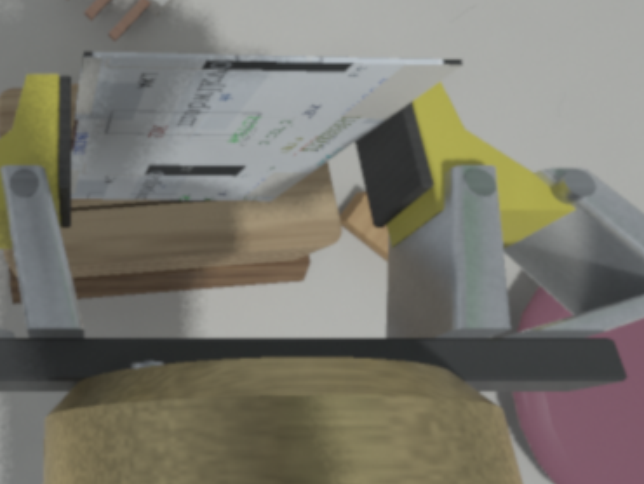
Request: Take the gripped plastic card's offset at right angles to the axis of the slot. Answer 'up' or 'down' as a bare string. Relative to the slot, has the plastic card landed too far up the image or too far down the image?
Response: down
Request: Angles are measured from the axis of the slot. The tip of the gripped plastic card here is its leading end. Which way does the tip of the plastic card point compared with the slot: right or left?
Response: Left
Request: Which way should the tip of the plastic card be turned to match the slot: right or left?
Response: Right
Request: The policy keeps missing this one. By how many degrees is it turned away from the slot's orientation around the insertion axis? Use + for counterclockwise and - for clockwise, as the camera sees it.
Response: -5°
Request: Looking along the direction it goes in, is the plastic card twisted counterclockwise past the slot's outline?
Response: No.
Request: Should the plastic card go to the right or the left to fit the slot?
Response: It should go to the left.
